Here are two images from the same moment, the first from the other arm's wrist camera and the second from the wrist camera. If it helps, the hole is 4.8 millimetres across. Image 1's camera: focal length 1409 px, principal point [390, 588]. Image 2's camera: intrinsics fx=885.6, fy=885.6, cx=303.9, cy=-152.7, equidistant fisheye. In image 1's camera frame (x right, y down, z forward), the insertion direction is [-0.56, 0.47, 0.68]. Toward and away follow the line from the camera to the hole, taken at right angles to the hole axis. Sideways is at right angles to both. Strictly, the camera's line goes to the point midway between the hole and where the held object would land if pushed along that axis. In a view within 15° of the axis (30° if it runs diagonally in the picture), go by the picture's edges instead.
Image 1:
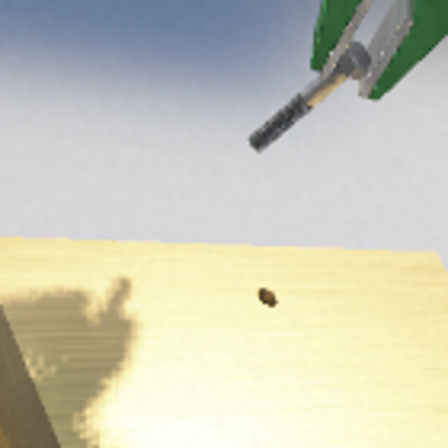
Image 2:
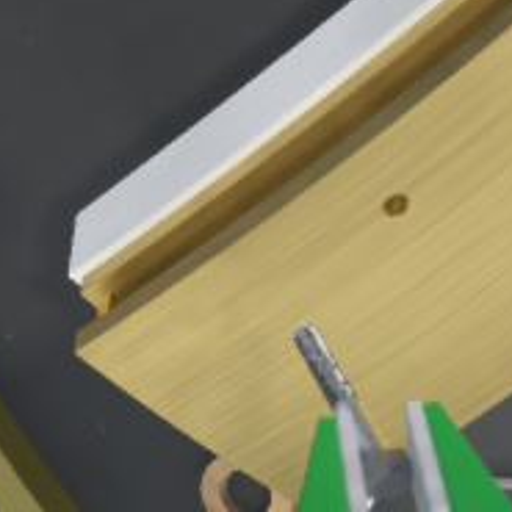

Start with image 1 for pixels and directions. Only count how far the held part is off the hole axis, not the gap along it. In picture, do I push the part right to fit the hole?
Yes
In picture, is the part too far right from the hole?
No
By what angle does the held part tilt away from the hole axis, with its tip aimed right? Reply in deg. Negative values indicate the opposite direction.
-11
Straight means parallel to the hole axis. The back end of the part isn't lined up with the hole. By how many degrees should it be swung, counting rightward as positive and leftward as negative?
-11°
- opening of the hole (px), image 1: [267, 297]
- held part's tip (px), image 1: [255, 144]
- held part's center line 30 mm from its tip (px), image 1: [358, 55]
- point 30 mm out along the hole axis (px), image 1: [339, 208]
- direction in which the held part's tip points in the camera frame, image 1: [-0.70, 0.36, 0.62]
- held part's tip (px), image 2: [305, 333]
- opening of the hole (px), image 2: [396, 206]
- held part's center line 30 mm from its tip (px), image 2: [390, 481]
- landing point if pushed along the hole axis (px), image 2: [277, 217]
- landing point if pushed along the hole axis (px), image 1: [183, 246]
